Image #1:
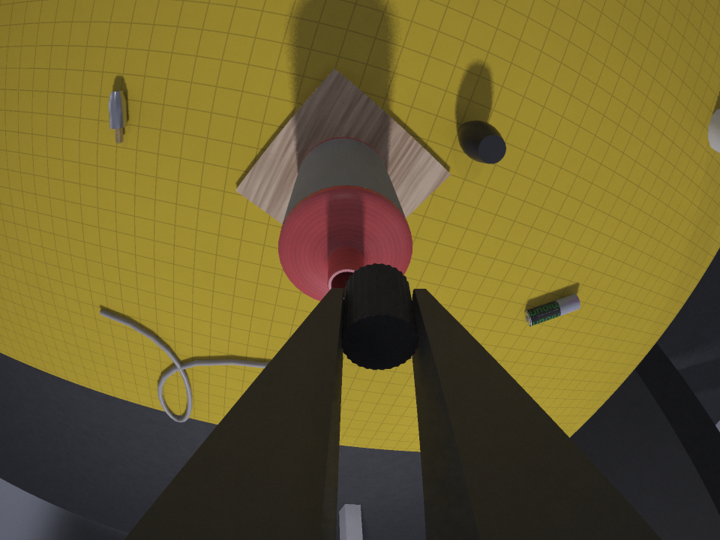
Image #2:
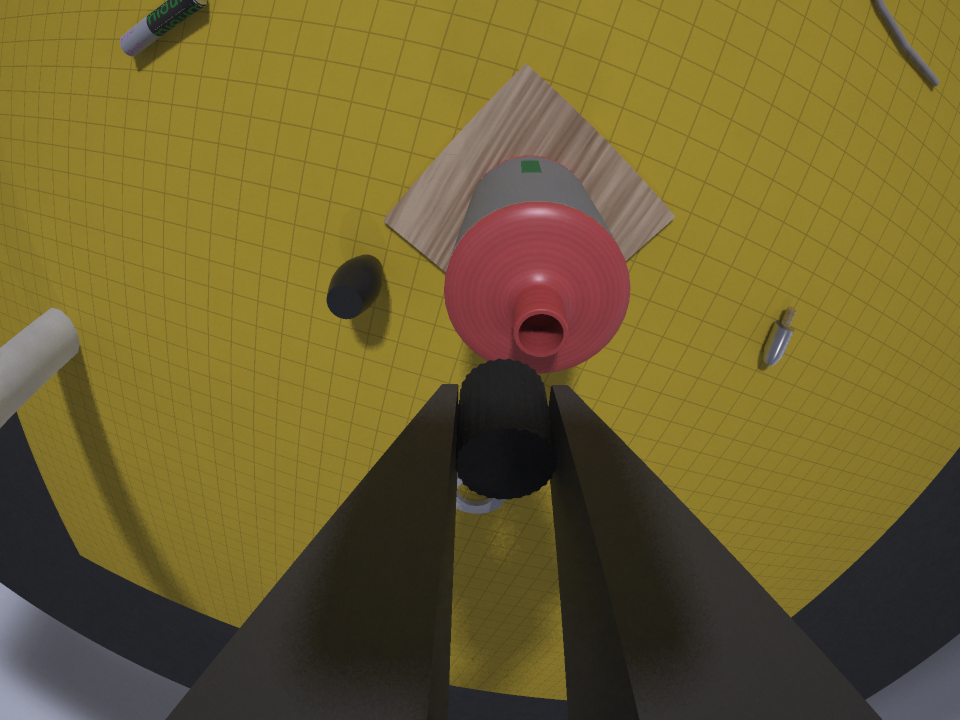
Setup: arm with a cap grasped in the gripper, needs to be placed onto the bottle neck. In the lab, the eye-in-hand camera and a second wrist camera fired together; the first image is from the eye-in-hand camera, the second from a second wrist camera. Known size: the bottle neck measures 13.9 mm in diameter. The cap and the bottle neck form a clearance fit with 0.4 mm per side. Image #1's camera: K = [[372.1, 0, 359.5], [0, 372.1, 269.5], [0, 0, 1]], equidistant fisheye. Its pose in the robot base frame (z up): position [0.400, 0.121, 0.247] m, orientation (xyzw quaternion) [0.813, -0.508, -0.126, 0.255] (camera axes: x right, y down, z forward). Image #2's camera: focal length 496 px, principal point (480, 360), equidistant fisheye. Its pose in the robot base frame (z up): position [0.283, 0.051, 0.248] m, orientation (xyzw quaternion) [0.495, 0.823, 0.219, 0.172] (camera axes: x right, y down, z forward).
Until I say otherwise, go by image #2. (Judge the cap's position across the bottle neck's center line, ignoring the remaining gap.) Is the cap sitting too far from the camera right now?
Yes
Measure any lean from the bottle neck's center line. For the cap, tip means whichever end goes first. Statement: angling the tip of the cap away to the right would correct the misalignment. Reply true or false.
true
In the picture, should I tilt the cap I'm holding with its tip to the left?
No
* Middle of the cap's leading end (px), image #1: (377, 290)
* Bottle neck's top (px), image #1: (347, 285)
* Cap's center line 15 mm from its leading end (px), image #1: (378, 322)
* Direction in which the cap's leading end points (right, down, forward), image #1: [0.01, -0.54, 0.84]
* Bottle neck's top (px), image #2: (541, 334)
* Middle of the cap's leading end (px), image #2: (502, 394)
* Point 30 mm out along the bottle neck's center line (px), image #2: (546, 407)
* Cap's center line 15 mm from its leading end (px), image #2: (504, 437)
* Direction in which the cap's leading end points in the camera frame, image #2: [0.01, -0.54, 0.84]
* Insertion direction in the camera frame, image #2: [0.07, -0.53, 0.84]
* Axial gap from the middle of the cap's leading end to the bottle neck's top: 15 mm
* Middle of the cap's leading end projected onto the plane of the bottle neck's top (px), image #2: (504, 360)
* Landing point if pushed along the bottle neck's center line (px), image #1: (373, 264)
